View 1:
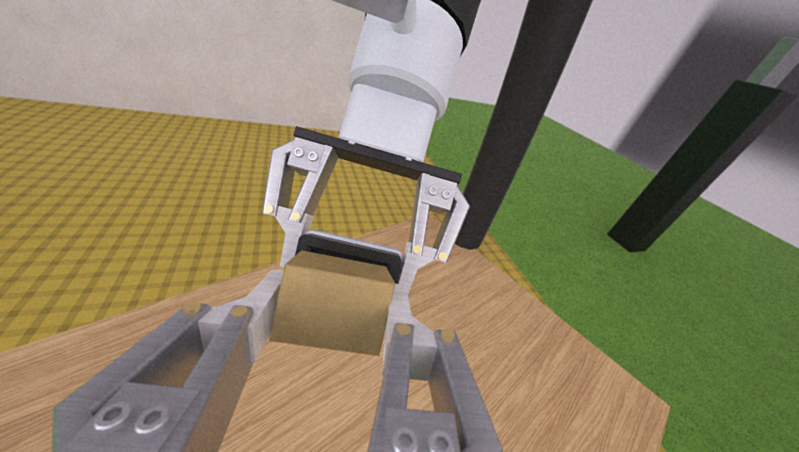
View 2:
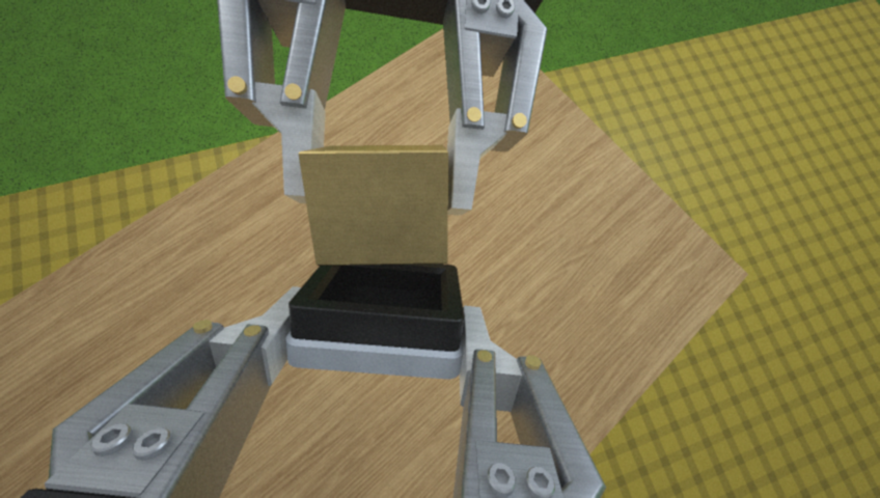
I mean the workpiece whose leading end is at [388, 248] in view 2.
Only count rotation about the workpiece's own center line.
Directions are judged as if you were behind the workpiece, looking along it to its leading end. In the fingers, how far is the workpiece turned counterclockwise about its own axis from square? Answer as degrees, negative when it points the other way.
-5.2
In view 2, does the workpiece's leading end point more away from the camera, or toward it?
away
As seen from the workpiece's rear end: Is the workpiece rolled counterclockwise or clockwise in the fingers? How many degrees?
5.2 degrees clockwise
